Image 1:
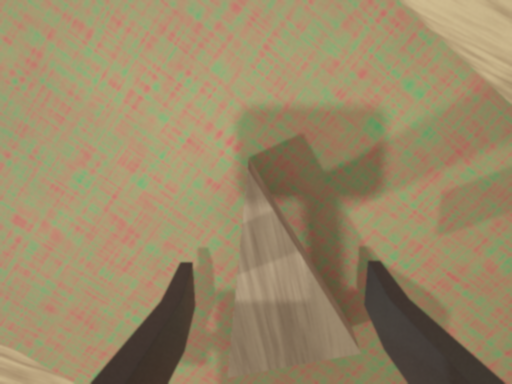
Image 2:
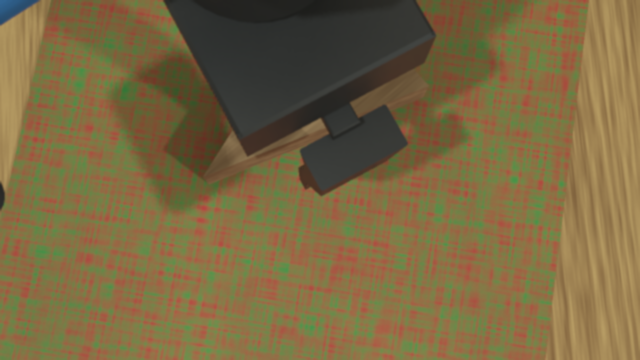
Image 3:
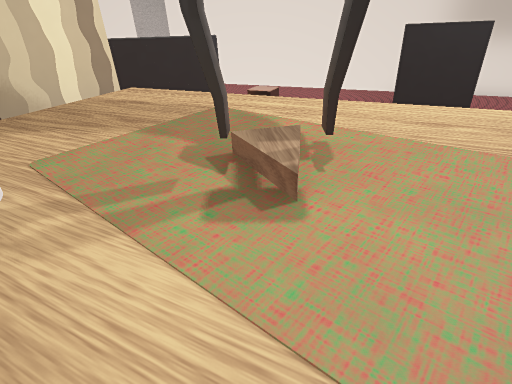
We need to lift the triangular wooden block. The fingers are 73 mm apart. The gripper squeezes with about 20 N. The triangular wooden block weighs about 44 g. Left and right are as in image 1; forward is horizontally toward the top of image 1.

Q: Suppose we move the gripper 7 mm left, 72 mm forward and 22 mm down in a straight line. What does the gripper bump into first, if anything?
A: Nothing
